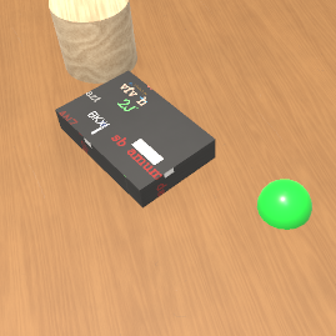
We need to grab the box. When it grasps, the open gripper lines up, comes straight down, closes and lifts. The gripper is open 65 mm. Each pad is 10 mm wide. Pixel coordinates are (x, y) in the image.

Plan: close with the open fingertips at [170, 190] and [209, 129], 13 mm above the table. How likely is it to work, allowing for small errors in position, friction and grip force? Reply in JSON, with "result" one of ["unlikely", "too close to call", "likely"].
{"result": "unlikely"}
